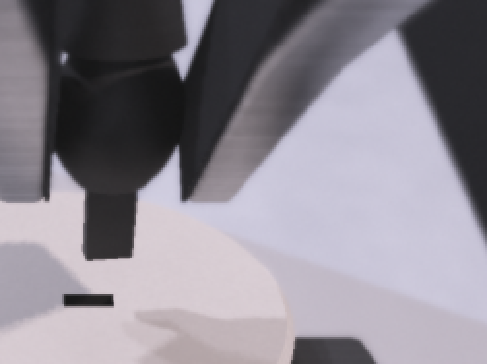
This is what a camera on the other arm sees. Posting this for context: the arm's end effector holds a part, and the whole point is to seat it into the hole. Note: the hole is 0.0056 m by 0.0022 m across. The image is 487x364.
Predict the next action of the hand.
Turn the part 8 degrees clockwise, as seen from its tail end. Shift the part 1.8 mm left. Then guide it straight in.
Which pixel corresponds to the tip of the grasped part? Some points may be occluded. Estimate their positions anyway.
(107, 255)
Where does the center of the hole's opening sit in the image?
(88, 300)
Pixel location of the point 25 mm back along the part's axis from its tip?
(121, 34)
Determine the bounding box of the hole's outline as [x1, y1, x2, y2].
[63, 294, 114, 306]
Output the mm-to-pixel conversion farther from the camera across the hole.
5.2
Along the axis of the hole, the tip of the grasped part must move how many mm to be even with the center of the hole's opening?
6.2 mm
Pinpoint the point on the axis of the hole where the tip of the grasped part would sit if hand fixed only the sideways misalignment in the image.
(91, 255)
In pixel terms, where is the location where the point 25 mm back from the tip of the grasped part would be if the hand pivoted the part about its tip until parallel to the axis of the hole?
(122, 33)
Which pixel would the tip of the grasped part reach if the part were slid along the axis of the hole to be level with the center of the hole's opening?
(104, 300)
